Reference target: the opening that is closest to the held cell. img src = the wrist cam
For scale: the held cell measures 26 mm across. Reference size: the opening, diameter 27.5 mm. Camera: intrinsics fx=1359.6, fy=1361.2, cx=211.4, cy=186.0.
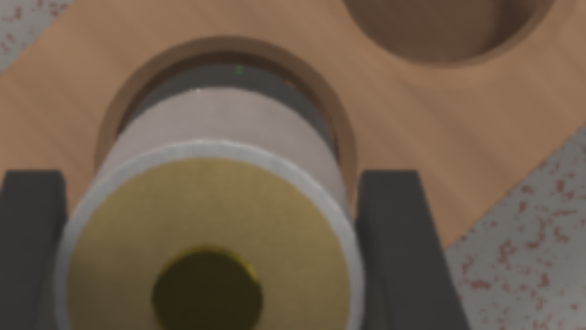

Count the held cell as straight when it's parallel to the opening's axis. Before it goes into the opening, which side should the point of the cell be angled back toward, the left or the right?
It should be angled back toward the left.
